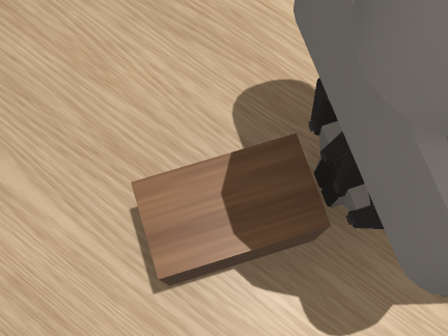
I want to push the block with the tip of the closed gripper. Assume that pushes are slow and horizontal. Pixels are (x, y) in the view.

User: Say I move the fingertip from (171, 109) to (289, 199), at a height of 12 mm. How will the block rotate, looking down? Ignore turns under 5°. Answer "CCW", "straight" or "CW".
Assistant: CW
